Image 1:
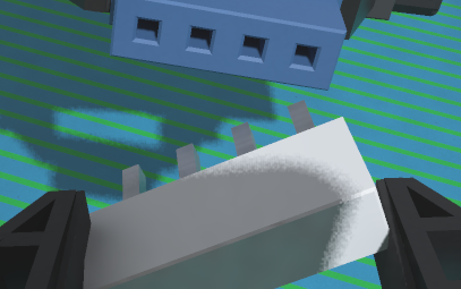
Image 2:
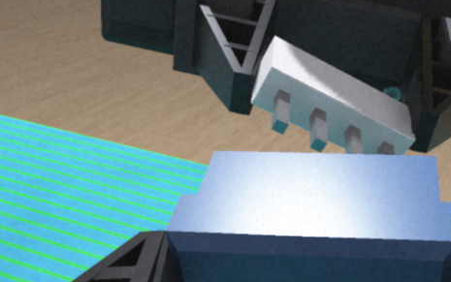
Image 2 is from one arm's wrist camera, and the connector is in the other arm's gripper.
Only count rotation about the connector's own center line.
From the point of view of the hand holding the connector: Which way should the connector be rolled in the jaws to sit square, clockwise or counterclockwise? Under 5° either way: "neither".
clockwise

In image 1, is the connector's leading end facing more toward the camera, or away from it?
away
